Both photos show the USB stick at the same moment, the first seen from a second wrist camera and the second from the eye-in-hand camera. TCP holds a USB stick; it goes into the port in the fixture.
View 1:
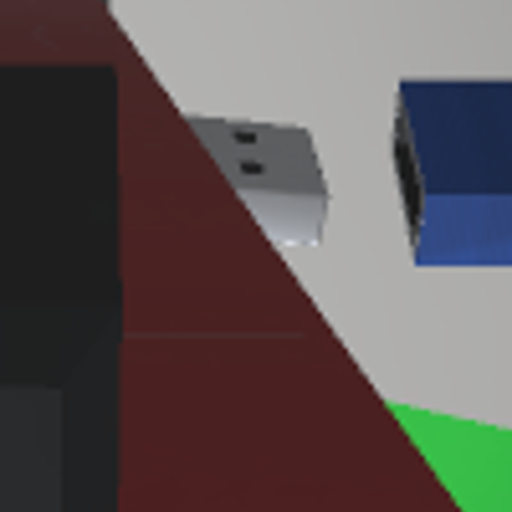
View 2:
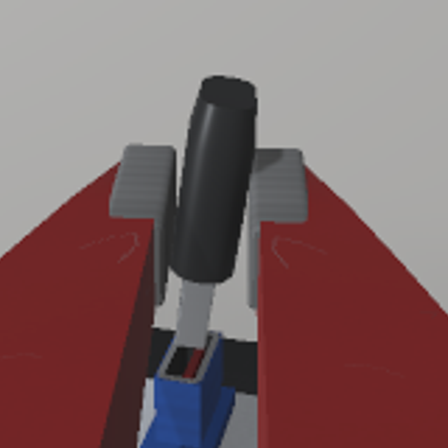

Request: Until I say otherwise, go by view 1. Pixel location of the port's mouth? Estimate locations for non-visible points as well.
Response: (407, 171)
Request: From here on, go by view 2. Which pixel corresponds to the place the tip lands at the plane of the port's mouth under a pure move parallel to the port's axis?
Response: (191, 366)
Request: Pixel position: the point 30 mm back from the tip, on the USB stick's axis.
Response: (219, 149)
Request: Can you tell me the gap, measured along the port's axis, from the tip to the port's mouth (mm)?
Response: 8.0 mm
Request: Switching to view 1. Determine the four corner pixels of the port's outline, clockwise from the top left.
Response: (400, 101), (422, 197), (414, 244), (394, 148)
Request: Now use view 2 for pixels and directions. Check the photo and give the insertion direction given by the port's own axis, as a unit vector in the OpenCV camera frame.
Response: [-0.02, 0.94, 0.33]
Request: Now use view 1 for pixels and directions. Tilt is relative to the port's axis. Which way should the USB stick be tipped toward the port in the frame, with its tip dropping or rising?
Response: rising
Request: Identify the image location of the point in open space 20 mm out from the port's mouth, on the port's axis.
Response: (160, 172)
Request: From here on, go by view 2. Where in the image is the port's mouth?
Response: (189, 354)
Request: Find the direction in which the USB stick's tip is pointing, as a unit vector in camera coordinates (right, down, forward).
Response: [-0.15, 0.92, 0.35]
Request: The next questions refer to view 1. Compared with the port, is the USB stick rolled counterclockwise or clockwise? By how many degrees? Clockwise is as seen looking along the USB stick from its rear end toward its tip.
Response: counterclockwise, 12 degrees
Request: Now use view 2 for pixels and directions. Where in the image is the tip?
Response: (191, 324)
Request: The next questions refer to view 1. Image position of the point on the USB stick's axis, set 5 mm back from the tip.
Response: (252, 178)
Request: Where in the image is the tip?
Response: (314, 185)
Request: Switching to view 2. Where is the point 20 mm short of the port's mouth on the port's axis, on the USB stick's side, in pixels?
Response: (189, 246)
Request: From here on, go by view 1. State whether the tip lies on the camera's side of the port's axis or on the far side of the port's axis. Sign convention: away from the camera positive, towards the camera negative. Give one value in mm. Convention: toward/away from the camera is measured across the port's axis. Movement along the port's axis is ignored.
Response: -3.0
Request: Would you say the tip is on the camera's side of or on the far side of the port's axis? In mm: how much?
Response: camera's side, 3.0 mm
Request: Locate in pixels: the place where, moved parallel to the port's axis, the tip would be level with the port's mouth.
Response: (414, 184)
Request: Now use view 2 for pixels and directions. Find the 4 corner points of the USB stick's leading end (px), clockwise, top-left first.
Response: (179, 300), (207, 304), (204, 350), (174, 345)
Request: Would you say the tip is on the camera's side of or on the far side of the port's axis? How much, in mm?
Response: camera's side, 3.2 mm
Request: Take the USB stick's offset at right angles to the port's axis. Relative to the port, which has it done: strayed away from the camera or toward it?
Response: toward
